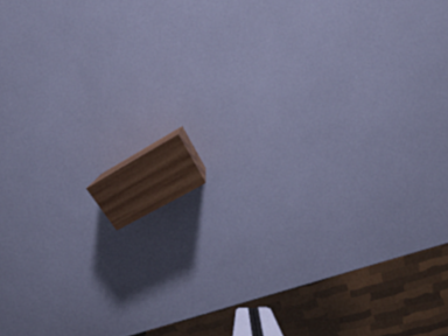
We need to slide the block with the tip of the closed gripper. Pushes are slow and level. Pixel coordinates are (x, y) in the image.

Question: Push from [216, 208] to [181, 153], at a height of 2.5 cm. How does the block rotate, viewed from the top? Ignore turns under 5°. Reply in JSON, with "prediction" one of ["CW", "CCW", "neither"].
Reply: {"prediction": "CCW"}
